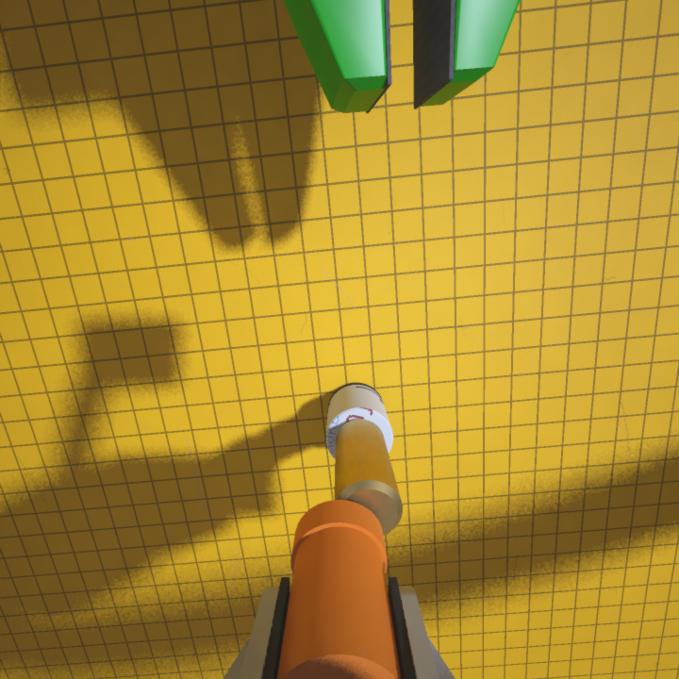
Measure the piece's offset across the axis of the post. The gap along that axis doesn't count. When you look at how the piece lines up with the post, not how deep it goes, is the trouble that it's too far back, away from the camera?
Yes
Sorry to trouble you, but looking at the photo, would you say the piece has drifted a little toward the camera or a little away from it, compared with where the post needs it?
away
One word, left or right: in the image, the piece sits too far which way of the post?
left
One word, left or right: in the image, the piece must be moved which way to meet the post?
right
